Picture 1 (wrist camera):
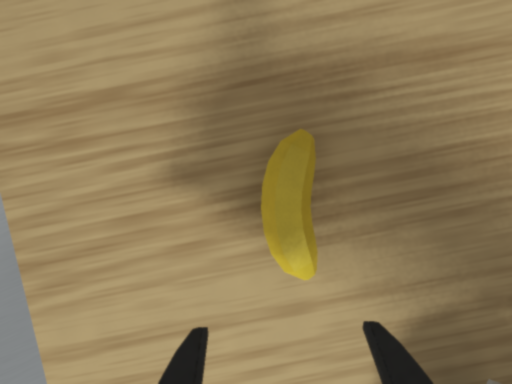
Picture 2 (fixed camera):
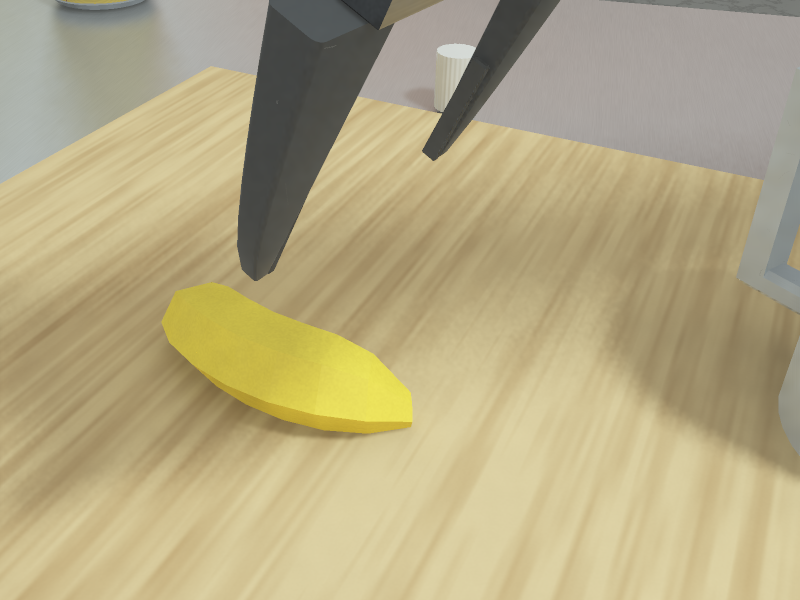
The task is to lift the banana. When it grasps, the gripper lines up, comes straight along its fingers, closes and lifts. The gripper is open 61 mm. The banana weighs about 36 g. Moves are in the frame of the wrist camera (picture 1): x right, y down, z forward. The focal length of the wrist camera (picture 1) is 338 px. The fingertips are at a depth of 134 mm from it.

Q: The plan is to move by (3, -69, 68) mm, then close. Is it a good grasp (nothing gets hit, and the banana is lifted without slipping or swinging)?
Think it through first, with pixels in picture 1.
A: Open fingertips: (228, 167) and (331, 164)
Their height above the table: 8 mm
Way in: clear.
The fingers overlap it by 20 mm from their tips.
Width at the pads: 28 mm
Once gripped, the pads press on it about 10° from head-on.
Weight: about 36 g
Center of mass: (290, 207)
The pads can hold that.
Answer: Yes.
